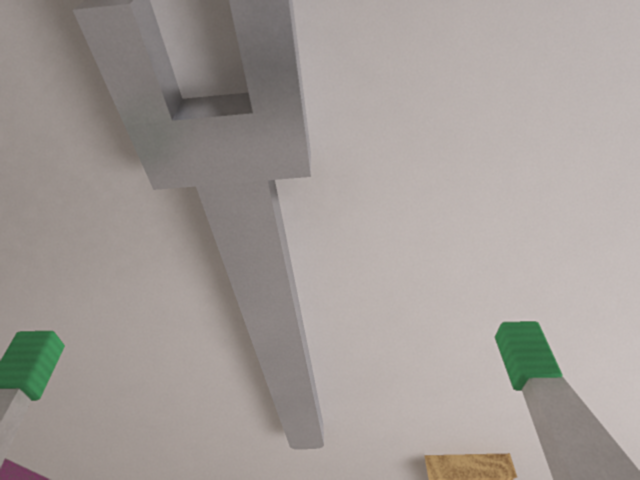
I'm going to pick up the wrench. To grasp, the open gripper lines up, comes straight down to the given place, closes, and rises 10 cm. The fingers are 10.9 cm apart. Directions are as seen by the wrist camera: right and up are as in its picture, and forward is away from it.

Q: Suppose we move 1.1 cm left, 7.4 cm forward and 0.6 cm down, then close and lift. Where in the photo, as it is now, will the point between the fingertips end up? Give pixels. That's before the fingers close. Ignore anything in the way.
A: [271, 309]

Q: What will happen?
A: It's held firmly, and lifts cleanly.
